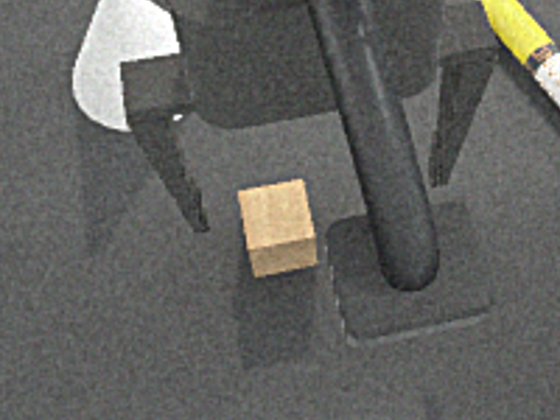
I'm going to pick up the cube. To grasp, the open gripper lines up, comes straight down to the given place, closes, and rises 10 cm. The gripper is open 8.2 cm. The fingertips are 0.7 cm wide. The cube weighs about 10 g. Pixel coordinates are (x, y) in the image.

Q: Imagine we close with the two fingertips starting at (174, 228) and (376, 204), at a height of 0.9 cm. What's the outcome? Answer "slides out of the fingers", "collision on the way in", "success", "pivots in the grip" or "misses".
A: success
